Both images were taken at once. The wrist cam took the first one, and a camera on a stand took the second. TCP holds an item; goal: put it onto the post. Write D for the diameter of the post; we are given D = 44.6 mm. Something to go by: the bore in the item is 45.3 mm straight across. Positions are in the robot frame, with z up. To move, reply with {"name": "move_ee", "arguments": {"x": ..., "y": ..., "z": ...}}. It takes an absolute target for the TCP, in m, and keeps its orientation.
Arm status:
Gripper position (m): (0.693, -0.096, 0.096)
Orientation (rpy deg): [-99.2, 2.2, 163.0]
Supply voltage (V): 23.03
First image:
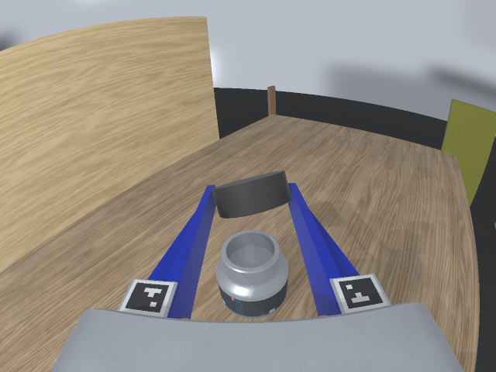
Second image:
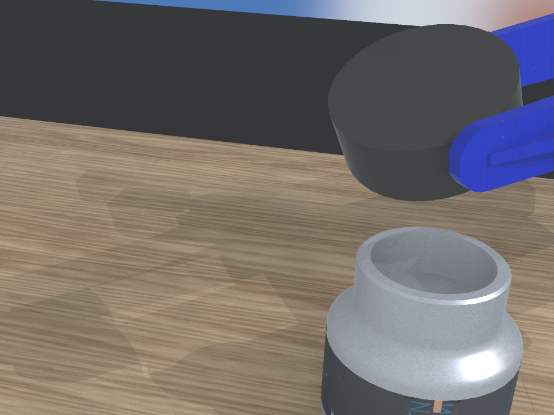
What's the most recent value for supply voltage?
23.03 V

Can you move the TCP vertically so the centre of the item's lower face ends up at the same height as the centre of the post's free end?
{"name": "move_ee", "arguments": {"x": 0.693, "y": -0.096, "z": 0.059}}
